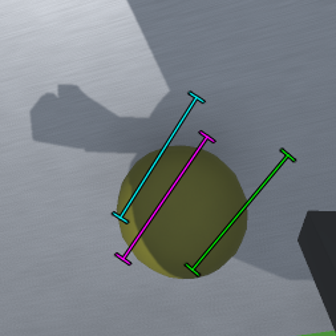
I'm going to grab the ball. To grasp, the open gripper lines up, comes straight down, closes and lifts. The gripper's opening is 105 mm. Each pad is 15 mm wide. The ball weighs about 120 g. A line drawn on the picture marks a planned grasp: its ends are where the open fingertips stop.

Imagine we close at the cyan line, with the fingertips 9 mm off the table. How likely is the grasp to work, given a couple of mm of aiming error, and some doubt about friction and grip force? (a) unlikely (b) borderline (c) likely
c
